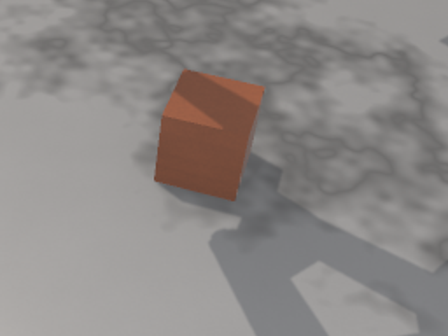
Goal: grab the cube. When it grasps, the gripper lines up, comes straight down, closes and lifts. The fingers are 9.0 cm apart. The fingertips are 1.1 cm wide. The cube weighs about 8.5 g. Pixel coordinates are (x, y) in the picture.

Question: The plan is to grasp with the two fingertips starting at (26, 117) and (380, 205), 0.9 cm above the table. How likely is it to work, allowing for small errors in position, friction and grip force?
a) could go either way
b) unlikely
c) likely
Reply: c
